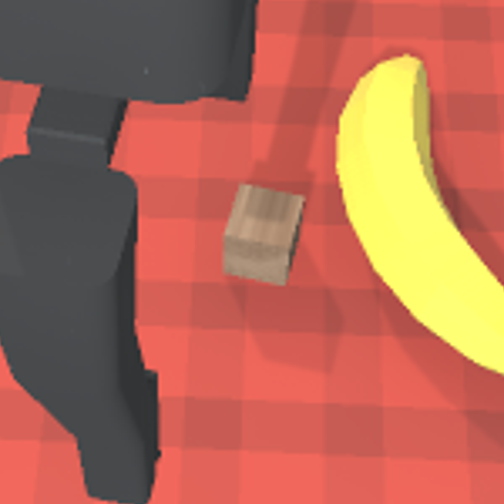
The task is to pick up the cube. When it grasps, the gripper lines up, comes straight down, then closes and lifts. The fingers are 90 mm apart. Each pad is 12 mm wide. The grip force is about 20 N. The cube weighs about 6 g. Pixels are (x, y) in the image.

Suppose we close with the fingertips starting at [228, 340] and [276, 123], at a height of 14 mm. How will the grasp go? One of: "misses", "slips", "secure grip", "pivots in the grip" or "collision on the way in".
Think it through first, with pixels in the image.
Way in: clear.
The fingers overlap it by 8 mm from their tips.
Width at the pads: 21 mm
Once gripped, the pads press on it head-on.
Weight: about 6 g
Center of mass: [263, 235], 3 mm horizontally from the middle of where it's gripped
The pads can hold that.
Answer: secure grip
